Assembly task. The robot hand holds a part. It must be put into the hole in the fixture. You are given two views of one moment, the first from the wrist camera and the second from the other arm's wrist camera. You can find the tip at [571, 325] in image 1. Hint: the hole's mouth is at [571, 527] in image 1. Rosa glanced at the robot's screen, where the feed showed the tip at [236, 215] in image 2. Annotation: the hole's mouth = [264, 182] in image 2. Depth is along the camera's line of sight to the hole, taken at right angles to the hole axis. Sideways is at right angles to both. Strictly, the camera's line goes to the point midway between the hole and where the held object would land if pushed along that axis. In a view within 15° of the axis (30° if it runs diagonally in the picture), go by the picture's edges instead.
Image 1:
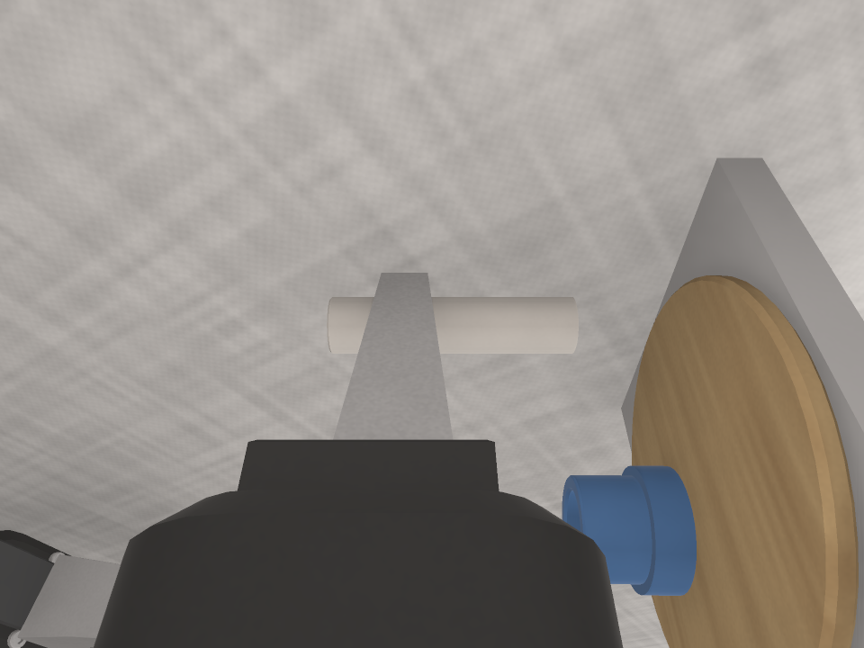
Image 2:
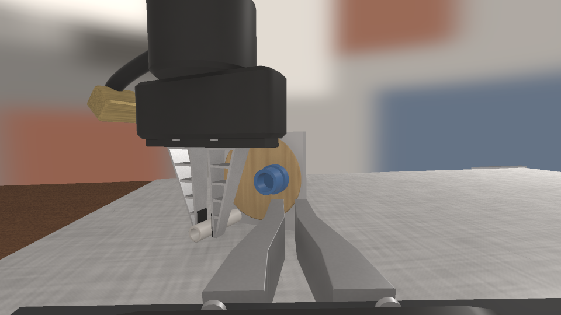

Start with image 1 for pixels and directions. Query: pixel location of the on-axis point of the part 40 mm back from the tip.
[377, 325]

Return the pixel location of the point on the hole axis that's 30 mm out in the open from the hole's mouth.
[426, 526]

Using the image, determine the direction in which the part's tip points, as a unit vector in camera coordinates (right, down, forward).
[1.00, 0.00, 0.00]

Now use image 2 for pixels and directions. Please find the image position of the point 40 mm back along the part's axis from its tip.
[204, 229]

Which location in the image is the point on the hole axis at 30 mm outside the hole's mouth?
[244, 189]

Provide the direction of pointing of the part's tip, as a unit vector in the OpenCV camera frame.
[0.43, -0.07, 0.90]

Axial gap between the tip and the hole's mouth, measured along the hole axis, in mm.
0.3 mm

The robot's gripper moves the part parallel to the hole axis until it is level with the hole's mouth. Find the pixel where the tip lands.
[236, 215]

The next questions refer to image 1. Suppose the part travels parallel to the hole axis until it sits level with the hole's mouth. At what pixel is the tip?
[572, 325]

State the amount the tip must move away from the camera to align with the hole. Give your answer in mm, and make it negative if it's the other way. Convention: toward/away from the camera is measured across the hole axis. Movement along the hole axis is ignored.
7.0

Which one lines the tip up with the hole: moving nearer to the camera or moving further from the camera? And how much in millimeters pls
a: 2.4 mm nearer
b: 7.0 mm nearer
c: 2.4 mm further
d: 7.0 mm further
d

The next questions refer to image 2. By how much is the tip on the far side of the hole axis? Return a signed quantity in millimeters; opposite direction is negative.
38.8

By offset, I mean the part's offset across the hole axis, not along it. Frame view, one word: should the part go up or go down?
up
